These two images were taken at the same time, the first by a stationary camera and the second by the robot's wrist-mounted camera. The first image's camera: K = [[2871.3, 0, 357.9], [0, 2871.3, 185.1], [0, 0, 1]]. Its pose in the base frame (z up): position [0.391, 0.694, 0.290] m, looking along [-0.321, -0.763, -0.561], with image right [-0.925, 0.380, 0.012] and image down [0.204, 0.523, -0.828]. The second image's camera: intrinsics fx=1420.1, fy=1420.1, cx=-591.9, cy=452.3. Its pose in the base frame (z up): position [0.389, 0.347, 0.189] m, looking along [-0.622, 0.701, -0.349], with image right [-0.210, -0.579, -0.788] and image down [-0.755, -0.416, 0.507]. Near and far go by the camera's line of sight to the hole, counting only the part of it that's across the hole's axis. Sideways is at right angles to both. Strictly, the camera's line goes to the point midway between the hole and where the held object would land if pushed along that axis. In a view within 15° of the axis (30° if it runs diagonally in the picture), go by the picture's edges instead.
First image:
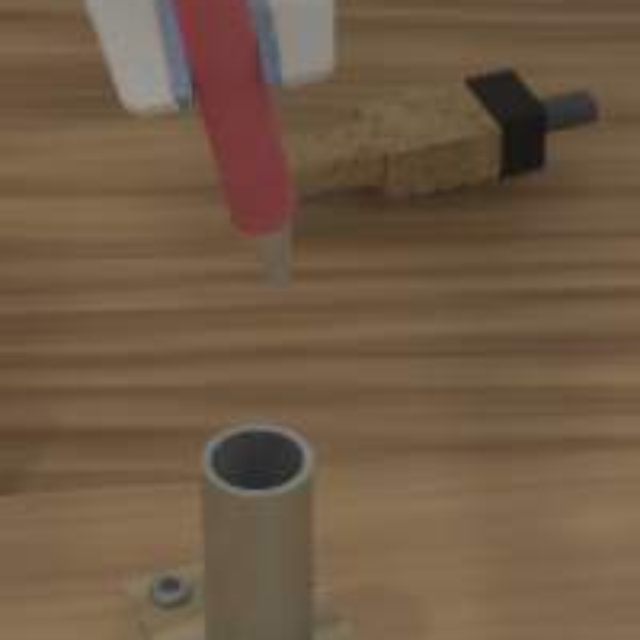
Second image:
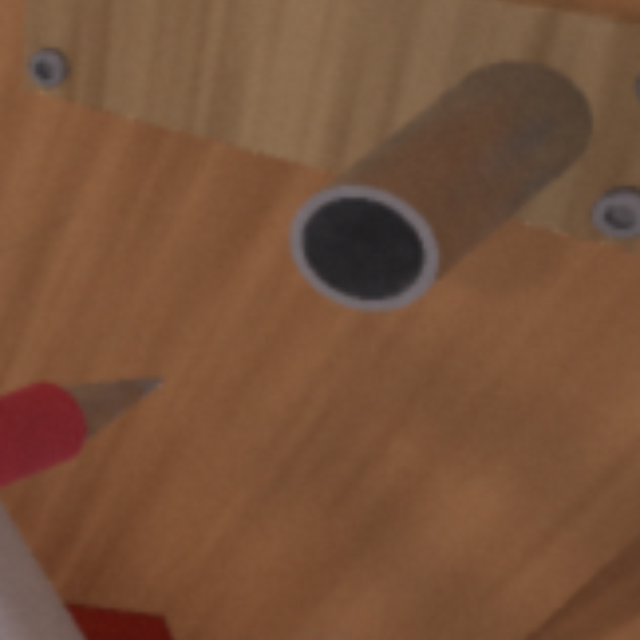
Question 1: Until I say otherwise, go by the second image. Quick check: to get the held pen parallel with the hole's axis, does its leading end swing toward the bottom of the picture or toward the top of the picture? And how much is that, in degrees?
up, 12°
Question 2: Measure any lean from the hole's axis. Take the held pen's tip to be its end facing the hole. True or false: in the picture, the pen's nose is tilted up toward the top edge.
False
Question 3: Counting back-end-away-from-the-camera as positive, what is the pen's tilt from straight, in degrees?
-8 degrees
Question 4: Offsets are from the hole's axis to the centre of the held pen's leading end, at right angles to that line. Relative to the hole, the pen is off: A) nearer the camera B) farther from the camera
B
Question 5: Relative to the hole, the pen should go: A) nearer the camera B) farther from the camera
A
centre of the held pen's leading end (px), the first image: x=286, y=301
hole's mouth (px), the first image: x=257, y=459
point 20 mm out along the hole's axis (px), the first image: x=256, y=344
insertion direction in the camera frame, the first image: [-0.01, 0.83, 0.56]
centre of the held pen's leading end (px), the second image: x=160, y=380
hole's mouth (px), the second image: x=361, y=249
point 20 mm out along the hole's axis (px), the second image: x=258, y=334
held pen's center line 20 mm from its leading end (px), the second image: x=31, y=429
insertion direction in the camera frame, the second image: [0.79, -0.51, 0.35]
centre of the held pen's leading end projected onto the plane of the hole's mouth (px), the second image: x=314, y=255
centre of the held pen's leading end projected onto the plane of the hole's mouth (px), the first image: x=287, y=475
